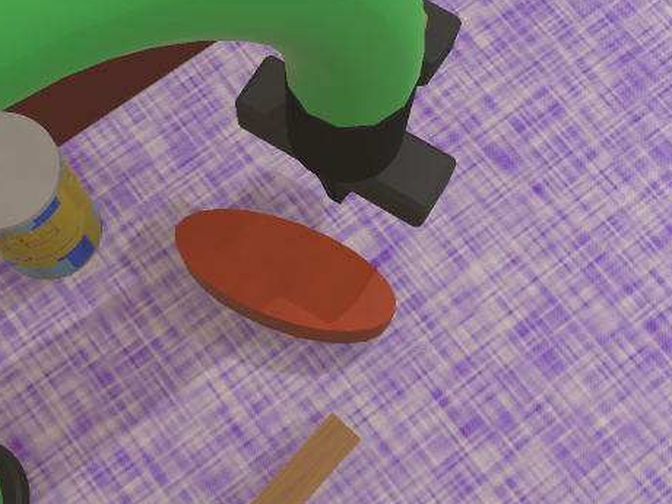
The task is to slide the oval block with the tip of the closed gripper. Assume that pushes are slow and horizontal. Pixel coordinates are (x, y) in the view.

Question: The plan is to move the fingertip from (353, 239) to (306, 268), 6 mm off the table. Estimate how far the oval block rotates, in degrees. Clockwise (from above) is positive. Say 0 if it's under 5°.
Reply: 0
